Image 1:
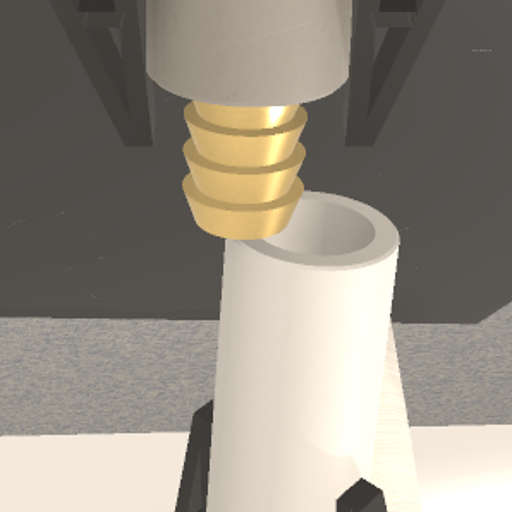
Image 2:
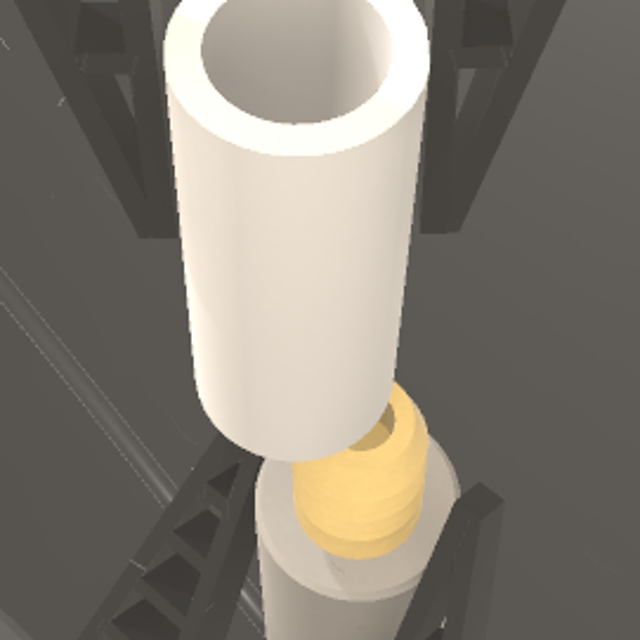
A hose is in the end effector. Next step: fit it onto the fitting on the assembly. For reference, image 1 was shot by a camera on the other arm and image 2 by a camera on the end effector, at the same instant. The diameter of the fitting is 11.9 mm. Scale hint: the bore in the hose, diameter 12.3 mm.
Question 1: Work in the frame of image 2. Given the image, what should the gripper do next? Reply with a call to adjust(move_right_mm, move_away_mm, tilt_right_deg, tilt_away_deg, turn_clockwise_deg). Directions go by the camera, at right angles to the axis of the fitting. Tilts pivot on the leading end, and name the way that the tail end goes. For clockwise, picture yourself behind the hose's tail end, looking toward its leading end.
adjust(5.5, -4.4, -1, 2, 0)
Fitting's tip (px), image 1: (242, 218)
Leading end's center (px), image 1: (313, 226)
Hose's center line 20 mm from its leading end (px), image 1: (296, 398)
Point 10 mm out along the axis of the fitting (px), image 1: (238, 306)
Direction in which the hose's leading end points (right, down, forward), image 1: [0.07, -0.95, -0.32]
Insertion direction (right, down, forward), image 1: [0.04, -0.95, -0.32]
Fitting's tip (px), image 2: (359, 418)
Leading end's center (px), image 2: (294, 370)
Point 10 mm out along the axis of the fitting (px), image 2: (361, 358)
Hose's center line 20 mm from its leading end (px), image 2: (295, 244)
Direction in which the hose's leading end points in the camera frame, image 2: [0.00, 0.62, 0.78]
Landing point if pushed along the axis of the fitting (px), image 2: (294, 372)
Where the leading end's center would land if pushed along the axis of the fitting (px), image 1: (313, 222)
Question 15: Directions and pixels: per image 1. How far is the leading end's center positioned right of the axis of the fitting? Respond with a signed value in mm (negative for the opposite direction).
+7.1
